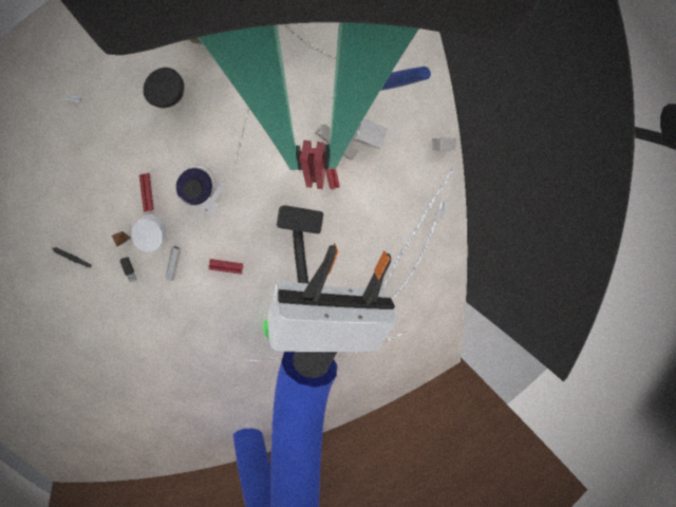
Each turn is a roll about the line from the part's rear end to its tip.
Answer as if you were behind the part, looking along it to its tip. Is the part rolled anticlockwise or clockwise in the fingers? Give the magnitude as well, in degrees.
Clockwise, 12 degrees

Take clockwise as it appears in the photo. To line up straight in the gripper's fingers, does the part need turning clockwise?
No
